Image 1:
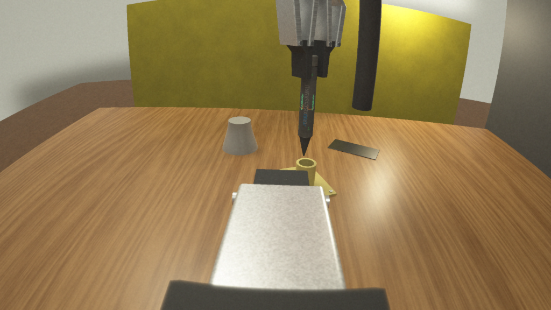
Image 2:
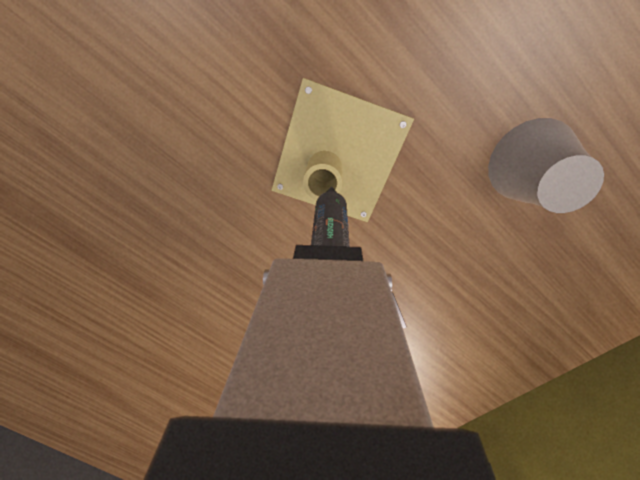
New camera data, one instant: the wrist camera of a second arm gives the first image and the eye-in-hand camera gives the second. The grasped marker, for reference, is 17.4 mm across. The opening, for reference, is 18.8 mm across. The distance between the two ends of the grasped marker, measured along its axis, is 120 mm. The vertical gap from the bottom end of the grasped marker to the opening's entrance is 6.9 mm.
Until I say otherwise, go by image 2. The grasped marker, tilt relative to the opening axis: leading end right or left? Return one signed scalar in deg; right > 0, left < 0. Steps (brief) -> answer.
Leading end at (331, 187)
50 mm back along its center line: (330, 225)
If it were straight, that would be at (328, 224)
The difference has a component of 2.1 px right
At about 2.03 px/mm, that's 2.1 / 2.03 = 1.0 mm
Its tail end leans asin(1.0 / 50) = 1° that way, so its leading end points left
So: -1

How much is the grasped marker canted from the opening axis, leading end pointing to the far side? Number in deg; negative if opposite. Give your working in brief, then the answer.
If it were straight, the grasped marker would be seen about 21° from end-on
It's seen about 21° from end-on
Its tail end leans 21 - 21 = 0°
So: 0
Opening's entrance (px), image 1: (306, 162)
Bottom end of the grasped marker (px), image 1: (303, 155)
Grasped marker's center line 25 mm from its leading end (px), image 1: (305, 136)
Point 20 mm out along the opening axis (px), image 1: (307, 147)
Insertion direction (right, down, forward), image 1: [-0.03, 0.89, 0.45]
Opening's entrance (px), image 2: (322, 183)
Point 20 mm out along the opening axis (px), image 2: (320, 195)
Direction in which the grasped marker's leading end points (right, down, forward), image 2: [0.04, -0.50, 0.87]
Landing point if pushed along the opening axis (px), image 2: (331, 183)
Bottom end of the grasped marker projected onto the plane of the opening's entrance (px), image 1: (303, 160)
